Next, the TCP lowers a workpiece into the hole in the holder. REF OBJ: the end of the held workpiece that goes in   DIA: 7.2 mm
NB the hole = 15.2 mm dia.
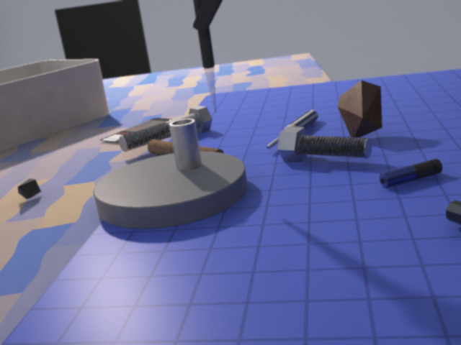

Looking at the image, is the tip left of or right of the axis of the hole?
right
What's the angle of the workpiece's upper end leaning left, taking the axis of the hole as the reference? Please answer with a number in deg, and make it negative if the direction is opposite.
0
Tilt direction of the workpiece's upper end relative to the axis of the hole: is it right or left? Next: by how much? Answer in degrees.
0 deg
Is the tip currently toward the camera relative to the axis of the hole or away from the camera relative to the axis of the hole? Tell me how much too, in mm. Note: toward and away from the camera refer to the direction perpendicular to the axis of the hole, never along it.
Unclear from this view: somewhere between 13.0 mm toward and 0.0 mm. A closer look or another angle would help.
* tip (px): x=215, y=112
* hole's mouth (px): x=182, y=122
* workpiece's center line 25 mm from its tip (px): x=210, y=78
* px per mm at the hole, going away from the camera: 0.3
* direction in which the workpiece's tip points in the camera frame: [0.13, 0.94, 0.32]
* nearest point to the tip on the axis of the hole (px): x=181, y=116
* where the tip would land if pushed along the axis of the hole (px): x=216, y=118
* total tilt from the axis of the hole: 1 deg
